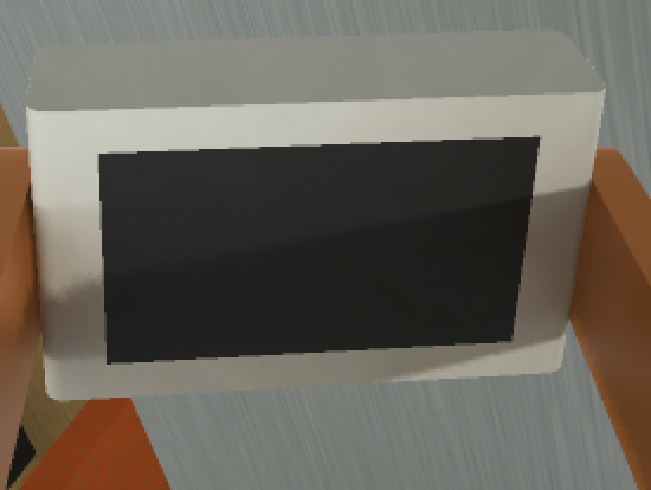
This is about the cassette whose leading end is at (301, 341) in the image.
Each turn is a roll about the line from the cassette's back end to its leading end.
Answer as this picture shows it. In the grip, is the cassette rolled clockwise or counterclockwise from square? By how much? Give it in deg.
5 degrees counterclockwise
